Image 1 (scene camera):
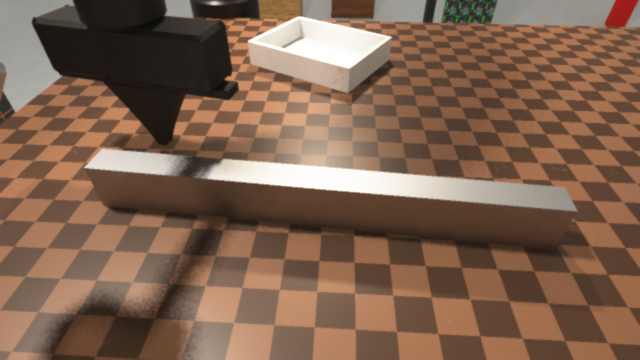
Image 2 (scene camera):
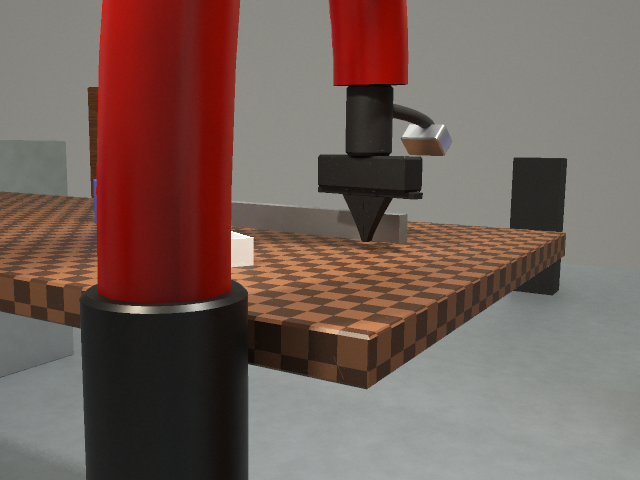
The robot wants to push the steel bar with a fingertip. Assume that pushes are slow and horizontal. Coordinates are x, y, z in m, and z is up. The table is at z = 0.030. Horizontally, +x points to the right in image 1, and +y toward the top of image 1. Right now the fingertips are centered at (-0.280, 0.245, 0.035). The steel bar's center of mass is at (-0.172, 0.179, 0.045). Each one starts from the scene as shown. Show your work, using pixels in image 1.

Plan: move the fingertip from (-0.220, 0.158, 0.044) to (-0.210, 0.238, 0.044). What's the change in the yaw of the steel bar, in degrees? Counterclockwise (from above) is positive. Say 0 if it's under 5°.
Center of mass: (318, 197)
Path: (225, 226) to (262, 138)
Looking along the push, its line passes 0.045 m left of the center of mass.
Pushing on the left turns it clockwise.
Answer: -29

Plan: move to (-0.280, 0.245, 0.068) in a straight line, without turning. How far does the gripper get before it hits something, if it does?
Path of the gripper's tip: (165, 142) to (153, 102)
Height above the table: 0.005 m to 0.038 m
Nothing is in the way.
Answer: All the way

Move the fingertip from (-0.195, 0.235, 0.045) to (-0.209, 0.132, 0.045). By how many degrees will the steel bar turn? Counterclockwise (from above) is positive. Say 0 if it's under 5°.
Center of mass: (318, 197)
Path: (283, 139) to (238, 265)
Looking along the push, its line passes 0.031 m right of the center of mass.
Pushing on the right turns it counterclockwise.
Answer: 28

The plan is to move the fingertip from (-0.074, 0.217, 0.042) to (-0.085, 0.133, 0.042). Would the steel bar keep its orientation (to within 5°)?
Center of mass: (318, 197)
Path: (470, 160) to (500, 268)
Looking along the push, its line passes 0.092 m left of the center of mass.
Pushing on the left turns it clockwise.
Answer: No.

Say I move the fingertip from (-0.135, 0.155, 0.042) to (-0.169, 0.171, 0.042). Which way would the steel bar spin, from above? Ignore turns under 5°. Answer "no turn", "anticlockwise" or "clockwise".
Center of mass: (318, 197)
Path: (388, 232) to (323, 210)
Looking along the push, its line passes 0.006 m left of the center of mass.
The fingertip meets that side 72° from head-on, so it slides along it, and the force ends up near the center of mass.
Answer: no turn

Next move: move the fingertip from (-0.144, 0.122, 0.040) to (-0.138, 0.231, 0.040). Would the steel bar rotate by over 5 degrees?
Center of mass: (318, 197)
Path: (378, 290) to (369, 149)
Looking along the push, its line passes 0.031 m right of the center of mass.
Pushing on the right turns it counterclockwise.
Answer: Yes.
